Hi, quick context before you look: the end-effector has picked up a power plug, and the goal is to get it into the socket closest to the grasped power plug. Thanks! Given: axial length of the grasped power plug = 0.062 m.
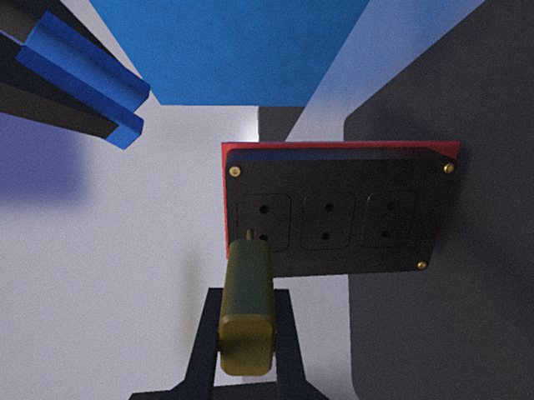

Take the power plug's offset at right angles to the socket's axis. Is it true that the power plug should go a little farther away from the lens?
No
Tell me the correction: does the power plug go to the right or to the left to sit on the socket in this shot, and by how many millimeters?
To the right, 9.1 millimeters
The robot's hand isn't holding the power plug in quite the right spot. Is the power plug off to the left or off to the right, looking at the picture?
It's off to the left.
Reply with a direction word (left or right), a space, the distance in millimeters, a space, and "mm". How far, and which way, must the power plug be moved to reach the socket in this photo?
right 9.1 mm
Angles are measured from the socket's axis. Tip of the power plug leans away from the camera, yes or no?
No
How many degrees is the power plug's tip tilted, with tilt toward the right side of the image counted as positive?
5°
